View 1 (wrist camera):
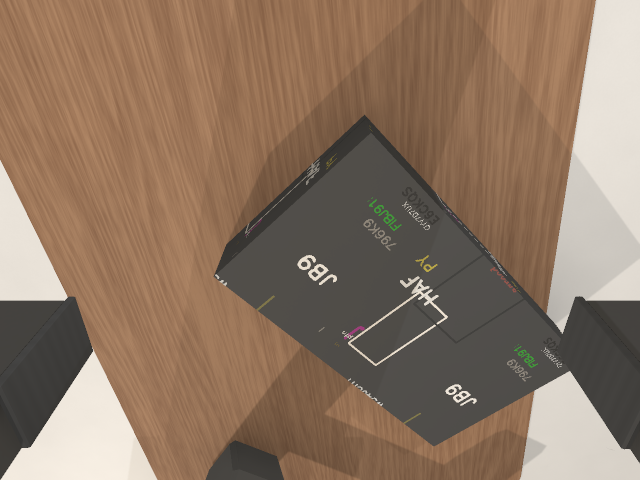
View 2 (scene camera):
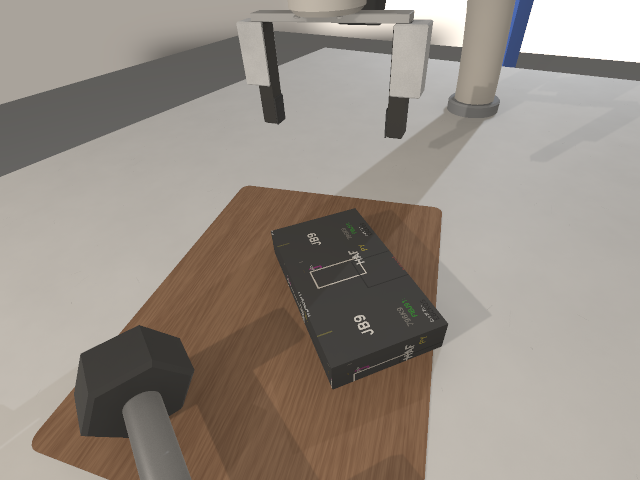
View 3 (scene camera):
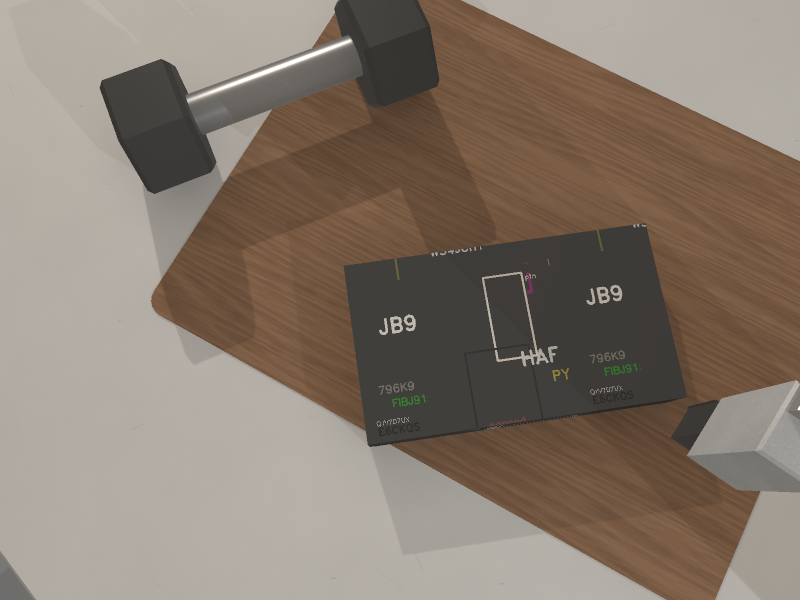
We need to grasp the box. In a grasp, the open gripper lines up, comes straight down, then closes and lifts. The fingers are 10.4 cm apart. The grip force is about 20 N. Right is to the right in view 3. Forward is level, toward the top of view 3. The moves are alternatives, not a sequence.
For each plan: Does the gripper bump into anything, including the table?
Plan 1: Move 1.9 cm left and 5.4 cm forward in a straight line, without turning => No
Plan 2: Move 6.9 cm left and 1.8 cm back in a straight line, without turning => No
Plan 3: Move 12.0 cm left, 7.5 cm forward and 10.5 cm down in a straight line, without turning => Yes
